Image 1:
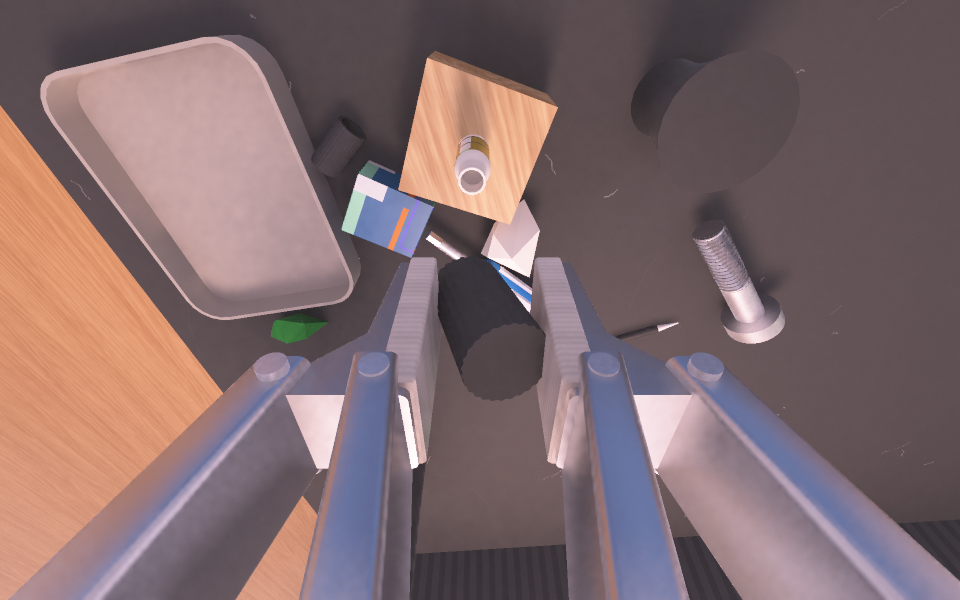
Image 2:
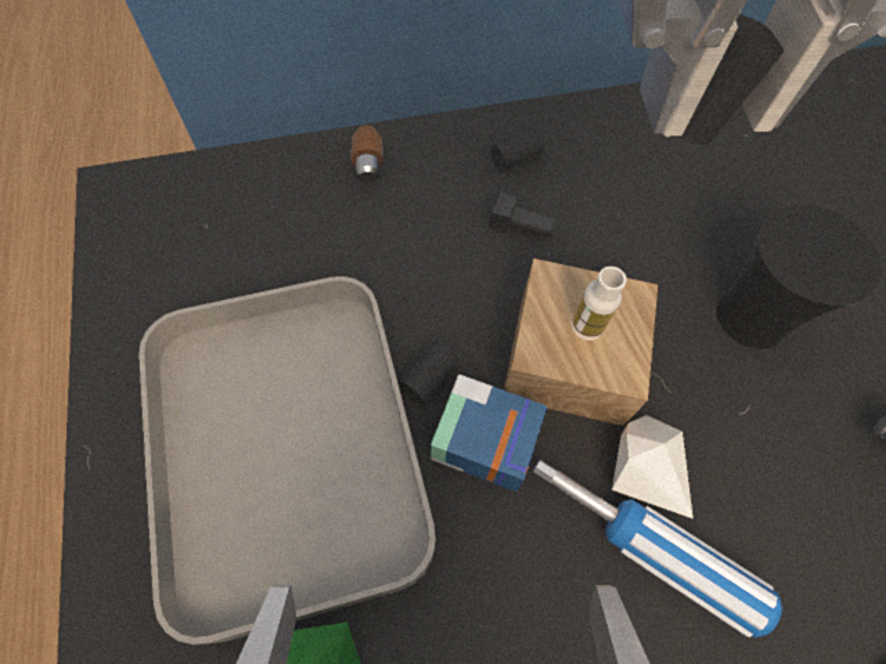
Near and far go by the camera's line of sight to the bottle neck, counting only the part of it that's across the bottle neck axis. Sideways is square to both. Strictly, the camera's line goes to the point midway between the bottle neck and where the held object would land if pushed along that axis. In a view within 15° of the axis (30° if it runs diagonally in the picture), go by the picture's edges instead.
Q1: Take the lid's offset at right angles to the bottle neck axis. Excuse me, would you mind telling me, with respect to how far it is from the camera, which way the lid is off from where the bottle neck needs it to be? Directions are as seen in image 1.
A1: Too near the camera
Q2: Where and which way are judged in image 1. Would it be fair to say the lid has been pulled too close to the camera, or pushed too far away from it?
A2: pulled
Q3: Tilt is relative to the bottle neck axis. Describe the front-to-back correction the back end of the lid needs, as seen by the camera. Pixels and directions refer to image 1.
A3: Leaning away from the camera
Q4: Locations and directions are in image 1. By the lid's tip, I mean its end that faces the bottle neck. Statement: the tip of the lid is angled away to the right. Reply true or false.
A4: false
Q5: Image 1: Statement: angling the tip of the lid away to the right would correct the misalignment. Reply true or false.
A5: true
